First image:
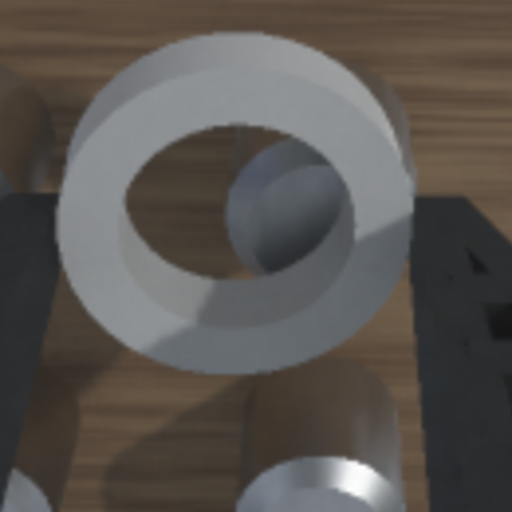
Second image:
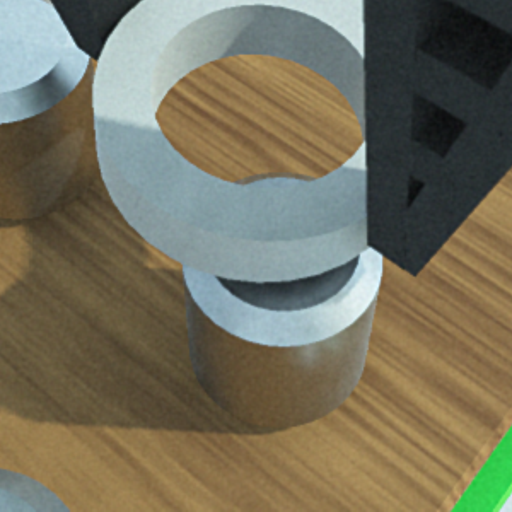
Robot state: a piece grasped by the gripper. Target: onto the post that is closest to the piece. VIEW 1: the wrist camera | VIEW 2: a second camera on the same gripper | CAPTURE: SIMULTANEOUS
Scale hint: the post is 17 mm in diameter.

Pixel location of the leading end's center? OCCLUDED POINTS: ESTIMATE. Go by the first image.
[234, 186]

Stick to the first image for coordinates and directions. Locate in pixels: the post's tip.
[323, 231]

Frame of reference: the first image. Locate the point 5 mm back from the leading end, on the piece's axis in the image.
[236, 217]

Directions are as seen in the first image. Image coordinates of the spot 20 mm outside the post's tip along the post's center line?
[324, 374]

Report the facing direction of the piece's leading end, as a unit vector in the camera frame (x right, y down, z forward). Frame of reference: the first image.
[-0.08, -0.44, 0.89]

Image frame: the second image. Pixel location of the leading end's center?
[257, 138]

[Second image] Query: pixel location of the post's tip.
[282, 241]

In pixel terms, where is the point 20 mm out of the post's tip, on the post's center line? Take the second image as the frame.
[290, 87]

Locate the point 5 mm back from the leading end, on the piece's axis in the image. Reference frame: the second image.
[261, 105]

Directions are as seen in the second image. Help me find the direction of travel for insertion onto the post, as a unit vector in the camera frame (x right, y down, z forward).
[0.00, 0.64, 0.77]

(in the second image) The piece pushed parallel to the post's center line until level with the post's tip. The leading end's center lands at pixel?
[257, 154]

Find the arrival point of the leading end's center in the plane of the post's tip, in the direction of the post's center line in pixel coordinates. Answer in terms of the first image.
[236, 173]

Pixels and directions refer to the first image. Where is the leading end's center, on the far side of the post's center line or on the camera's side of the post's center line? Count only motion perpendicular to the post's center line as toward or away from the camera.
camera's side

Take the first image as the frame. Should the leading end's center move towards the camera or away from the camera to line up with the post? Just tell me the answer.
away

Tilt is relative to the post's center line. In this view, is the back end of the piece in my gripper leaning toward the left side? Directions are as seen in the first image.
No

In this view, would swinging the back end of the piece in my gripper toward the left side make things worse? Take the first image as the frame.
No

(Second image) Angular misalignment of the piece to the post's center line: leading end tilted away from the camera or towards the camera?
away

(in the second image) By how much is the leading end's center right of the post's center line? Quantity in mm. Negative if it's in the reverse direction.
-2

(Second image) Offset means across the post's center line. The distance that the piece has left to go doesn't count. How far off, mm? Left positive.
2 mm
